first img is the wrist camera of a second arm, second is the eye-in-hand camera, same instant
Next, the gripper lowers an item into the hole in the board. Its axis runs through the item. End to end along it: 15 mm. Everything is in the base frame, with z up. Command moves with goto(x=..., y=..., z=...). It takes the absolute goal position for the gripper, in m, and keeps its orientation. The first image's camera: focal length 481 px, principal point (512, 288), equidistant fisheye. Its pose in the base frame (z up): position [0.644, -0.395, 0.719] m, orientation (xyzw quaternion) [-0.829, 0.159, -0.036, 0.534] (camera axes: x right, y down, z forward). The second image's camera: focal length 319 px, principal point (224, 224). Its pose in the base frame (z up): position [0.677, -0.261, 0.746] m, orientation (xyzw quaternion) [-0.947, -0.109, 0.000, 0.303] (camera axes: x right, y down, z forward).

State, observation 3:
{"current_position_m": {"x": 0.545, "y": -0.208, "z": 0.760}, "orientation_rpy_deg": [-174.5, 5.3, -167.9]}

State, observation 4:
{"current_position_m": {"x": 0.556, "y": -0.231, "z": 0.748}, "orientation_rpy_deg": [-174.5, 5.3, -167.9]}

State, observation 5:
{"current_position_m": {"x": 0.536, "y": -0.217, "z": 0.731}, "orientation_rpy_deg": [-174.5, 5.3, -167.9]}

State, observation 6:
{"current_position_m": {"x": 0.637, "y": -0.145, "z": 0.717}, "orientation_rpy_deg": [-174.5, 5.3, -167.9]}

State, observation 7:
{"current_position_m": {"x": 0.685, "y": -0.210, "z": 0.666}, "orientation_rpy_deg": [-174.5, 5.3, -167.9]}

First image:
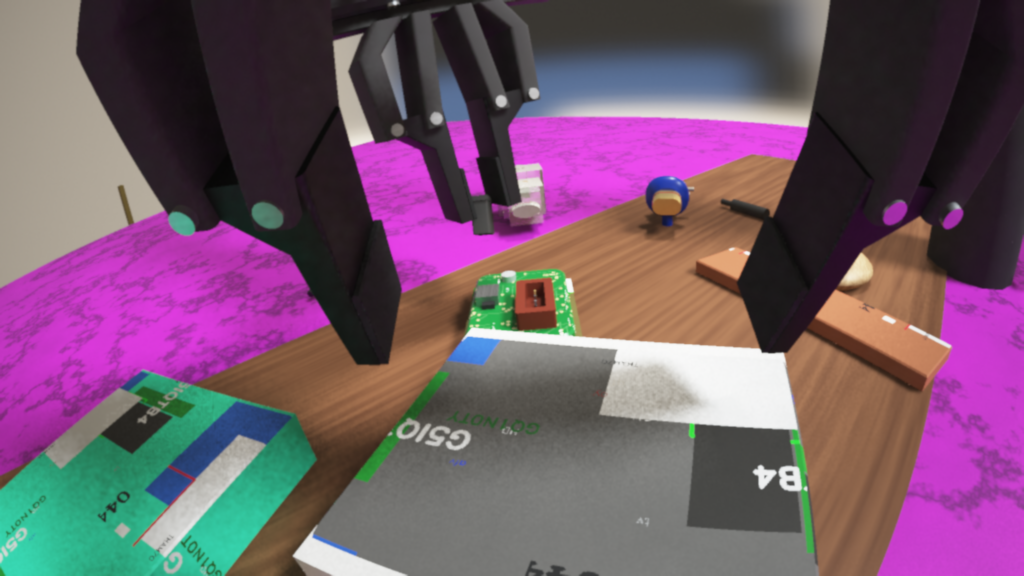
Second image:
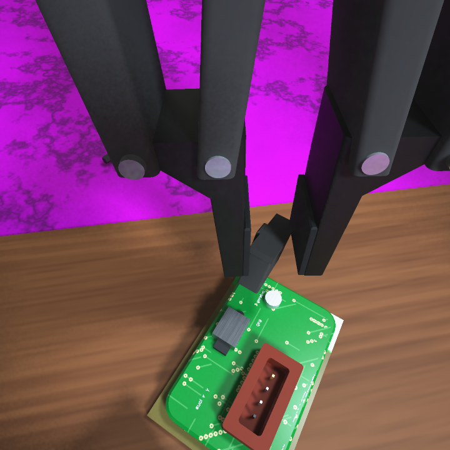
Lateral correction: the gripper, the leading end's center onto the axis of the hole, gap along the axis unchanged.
goto(x=0.694, y=-0.242, z=0.666)
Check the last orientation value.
[-174.5, 5.3, -167.9]
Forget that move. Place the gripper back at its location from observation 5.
goto(x=0.536, y=-0.217, z=0.731)
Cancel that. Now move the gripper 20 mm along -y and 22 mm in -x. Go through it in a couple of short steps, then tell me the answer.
Now at {"x": 0.685, "y": -0.210, "z": 0.666}
Move by {"x": -0.022, "y": -0.020, "z": 0.000}
x: 0.685 - 0.022 = 0.663
y: -0.210 - 0.020 = -0.230
z: 0.666 + 0.000 = 0.666
=> goto(x=0.663, y=-0.230, z=0.666)
